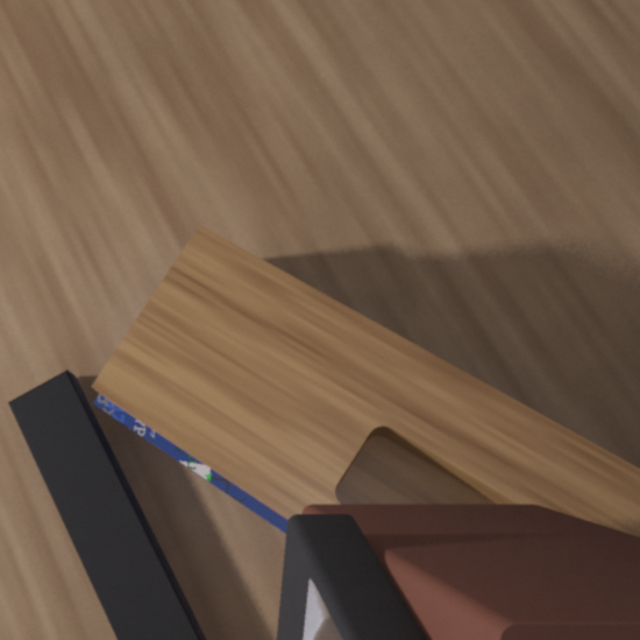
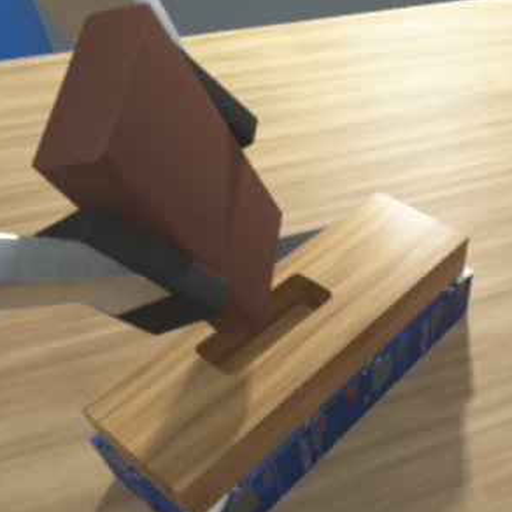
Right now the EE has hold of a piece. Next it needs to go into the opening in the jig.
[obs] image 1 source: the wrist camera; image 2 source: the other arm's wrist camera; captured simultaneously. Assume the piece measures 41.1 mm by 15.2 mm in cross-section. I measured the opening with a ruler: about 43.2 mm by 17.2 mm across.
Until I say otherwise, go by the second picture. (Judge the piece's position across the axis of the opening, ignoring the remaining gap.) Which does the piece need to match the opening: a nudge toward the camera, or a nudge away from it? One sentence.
It needs a nudge toward the camera.
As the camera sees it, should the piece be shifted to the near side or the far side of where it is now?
the near side
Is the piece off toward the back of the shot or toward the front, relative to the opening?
Toward the back
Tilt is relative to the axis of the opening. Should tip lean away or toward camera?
toward
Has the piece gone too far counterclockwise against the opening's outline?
Yes
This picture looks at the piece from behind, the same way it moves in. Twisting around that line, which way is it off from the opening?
Counterclockwise.
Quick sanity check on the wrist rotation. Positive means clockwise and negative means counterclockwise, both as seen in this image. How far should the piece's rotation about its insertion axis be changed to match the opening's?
34°
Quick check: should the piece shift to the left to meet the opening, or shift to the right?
It should shift to the right.
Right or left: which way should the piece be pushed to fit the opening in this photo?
It should be pushed to the right.
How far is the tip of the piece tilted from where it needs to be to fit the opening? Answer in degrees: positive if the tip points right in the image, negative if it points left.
+18°
